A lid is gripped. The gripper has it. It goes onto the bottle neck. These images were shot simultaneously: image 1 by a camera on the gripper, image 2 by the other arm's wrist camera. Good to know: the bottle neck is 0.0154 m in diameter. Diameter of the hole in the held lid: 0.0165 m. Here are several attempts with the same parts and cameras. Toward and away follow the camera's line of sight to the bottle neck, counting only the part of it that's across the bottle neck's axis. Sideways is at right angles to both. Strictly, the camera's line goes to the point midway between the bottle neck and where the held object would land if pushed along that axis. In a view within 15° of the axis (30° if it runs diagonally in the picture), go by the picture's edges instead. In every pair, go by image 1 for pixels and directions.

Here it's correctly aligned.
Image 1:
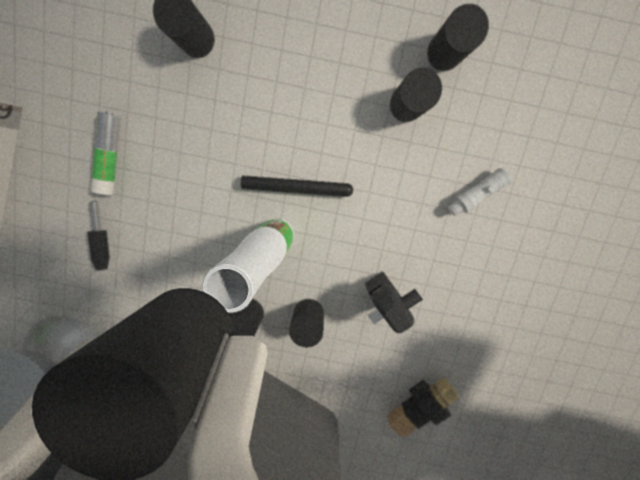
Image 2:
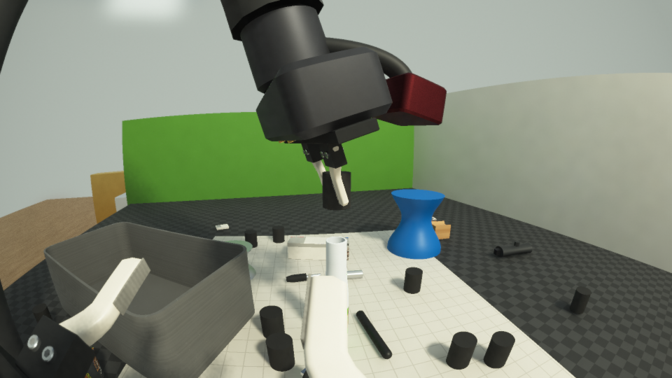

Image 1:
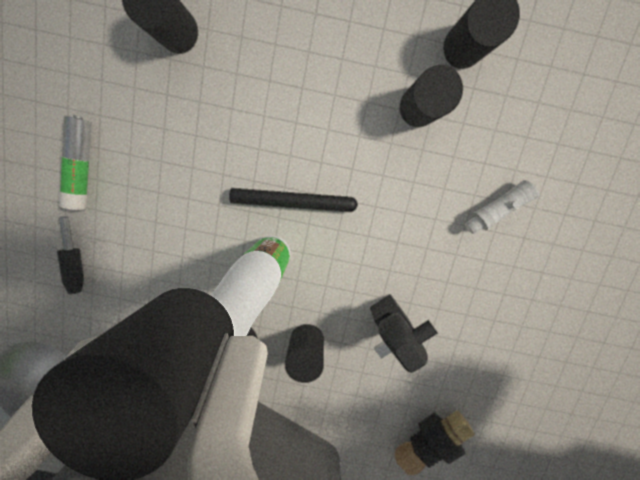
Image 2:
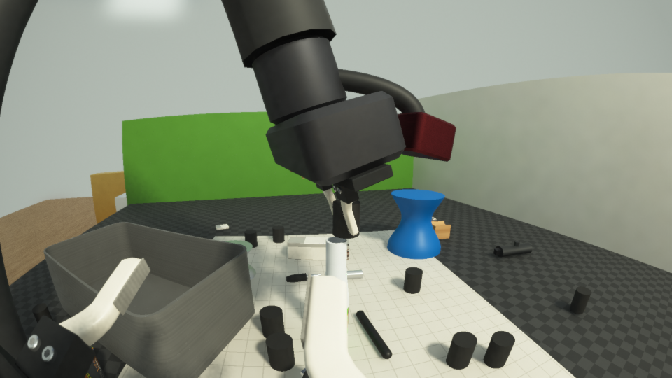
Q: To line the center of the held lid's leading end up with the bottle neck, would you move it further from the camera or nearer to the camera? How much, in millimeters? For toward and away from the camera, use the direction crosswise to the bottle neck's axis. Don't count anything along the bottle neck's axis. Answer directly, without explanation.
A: further, 6 mm

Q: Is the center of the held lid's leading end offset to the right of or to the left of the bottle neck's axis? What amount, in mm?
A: left, 5 mm

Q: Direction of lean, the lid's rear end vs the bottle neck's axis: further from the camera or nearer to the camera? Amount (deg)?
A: 0°

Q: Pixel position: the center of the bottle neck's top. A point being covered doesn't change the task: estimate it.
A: [200, 352]

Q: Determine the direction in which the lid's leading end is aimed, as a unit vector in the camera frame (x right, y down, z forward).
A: [0.02, -0.19, 0.98]

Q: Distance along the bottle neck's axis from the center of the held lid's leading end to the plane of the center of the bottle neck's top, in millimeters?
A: 3 mm

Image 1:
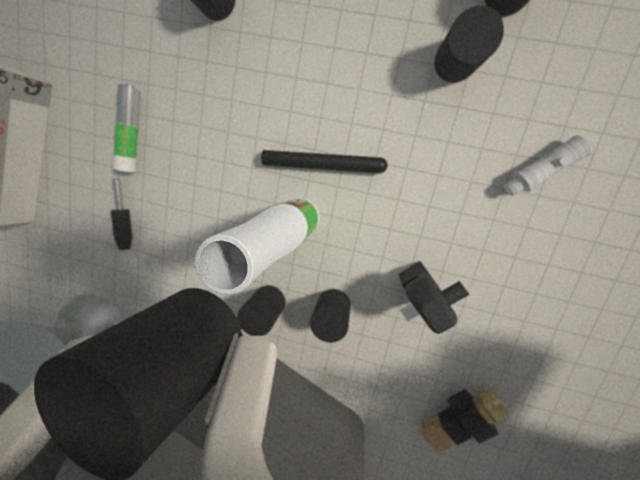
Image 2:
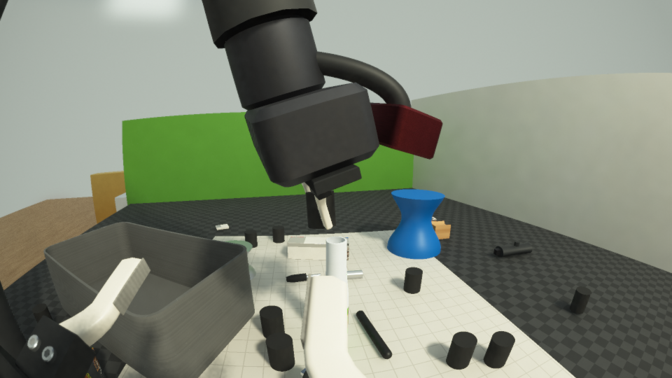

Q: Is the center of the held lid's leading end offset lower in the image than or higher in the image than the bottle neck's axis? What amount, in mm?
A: lower, 9 mm

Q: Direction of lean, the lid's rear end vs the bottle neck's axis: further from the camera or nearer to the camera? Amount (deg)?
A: further, 7°

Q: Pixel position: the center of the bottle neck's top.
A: [223, 265]

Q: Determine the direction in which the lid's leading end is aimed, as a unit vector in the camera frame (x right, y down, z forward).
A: [0.29, -0.22, 0.93]

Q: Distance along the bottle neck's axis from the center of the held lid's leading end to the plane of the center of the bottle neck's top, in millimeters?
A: 12 mm
